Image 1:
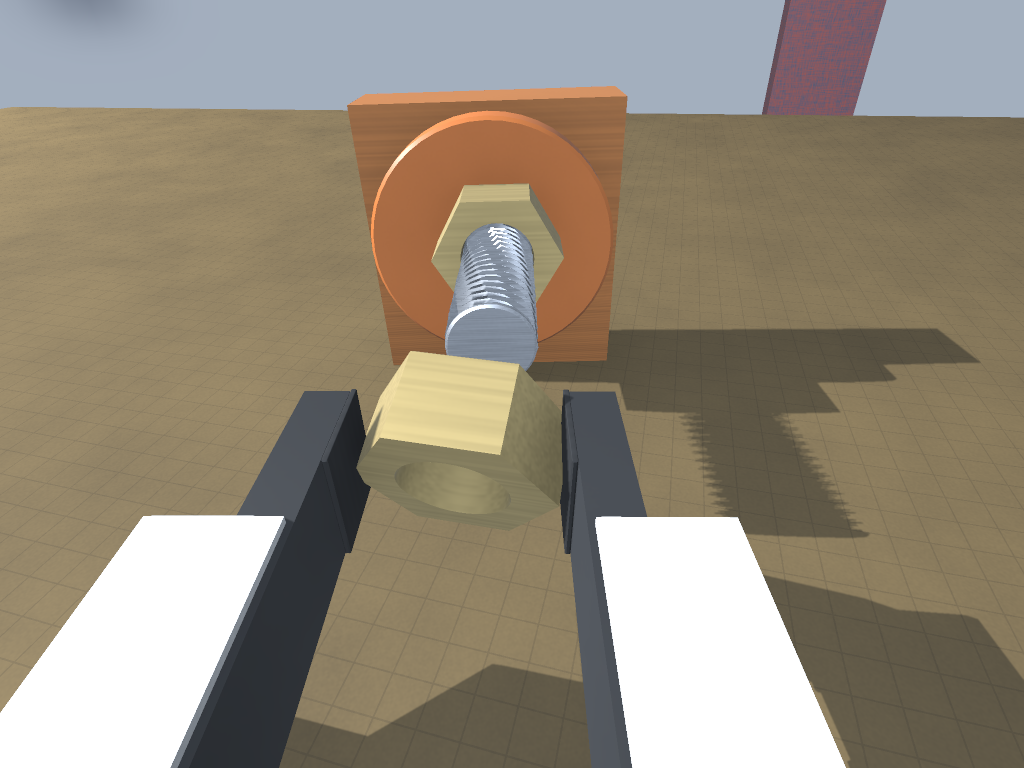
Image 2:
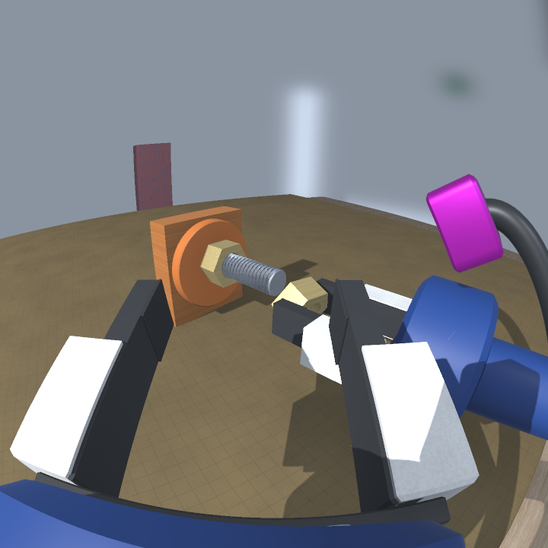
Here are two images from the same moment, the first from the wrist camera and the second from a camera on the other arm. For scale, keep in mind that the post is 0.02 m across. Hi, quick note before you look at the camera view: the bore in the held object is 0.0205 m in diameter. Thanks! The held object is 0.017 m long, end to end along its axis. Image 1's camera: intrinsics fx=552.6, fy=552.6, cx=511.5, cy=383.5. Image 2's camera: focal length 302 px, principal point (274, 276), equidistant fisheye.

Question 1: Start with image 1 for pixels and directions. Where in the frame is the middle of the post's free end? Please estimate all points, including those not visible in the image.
(491, 347)
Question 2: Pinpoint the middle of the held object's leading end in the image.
(473, 407)
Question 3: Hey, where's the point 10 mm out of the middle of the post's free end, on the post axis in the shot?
(489, 374)
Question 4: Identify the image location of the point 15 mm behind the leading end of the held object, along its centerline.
(455, 479)
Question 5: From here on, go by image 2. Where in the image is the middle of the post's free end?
(278, 283)
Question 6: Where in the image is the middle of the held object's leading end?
(292, 297)
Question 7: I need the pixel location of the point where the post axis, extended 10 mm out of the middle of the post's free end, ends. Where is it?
(289, 287)
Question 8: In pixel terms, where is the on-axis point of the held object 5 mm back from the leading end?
(297, 302)
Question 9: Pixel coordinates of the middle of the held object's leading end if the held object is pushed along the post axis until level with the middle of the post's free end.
(275, 290)
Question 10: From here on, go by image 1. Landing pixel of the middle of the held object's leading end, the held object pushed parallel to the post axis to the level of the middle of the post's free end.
(478, 365)
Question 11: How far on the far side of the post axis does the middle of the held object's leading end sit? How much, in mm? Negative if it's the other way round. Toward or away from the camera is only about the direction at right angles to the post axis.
5
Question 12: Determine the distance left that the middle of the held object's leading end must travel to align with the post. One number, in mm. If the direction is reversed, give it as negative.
-2
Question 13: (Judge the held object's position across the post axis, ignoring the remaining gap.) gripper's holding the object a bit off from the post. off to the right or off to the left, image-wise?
to the left
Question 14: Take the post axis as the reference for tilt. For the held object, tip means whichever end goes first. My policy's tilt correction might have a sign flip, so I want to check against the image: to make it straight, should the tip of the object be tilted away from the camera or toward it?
The tip should be tilted away from the camera.
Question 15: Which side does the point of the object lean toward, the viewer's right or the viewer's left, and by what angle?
The viewer's right, 8°
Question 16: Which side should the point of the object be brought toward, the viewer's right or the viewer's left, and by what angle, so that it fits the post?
The viewer's left, 8°
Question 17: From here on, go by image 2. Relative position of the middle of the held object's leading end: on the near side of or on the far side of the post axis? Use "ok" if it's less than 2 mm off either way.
ok
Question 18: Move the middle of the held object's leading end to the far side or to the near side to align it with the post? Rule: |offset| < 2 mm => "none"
none
